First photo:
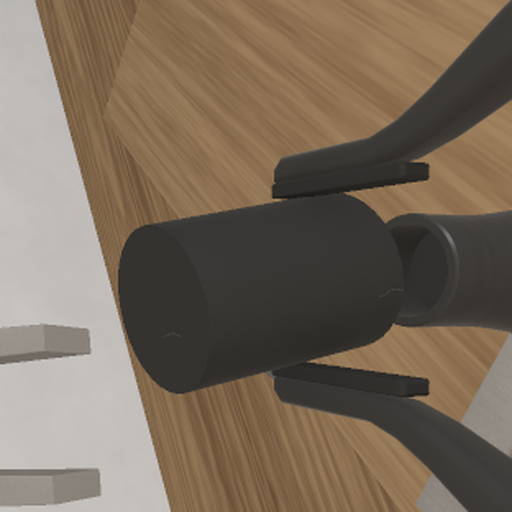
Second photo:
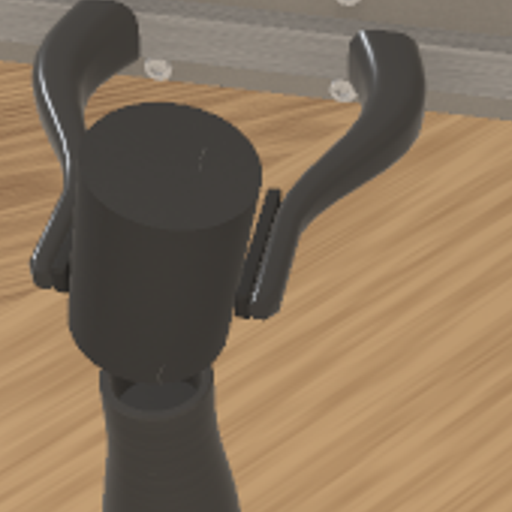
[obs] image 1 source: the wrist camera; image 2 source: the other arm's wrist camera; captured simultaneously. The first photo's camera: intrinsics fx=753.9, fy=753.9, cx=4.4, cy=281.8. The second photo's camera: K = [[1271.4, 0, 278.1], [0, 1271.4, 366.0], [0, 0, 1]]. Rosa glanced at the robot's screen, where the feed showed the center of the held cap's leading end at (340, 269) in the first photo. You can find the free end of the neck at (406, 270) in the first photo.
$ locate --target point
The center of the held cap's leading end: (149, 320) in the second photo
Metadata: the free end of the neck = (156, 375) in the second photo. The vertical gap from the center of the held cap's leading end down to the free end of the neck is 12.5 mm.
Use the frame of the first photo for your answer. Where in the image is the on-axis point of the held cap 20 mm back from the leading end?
(227, 294)
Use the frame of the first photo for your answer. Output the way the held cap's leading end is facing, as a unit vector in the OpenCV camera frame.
[0.93, -0.18, 0.31]
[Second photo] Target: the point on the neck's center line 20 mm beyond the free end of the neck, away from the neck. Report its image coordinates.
(145, 281)
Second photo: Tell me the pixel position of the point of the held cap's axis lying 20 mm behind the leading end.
(162, 224)
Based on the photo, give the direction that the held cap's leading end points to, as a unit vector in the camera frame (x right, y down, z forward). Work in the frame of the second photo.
[-0.17, 0.61, 0.77]
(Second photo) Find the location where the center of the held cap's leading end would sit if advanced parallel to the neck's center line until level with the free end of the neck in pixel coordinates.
(155, 377)
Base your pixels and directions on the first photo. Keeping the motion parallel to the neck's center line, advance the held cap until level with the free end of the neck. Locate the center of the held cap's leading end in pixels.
(404, 270)
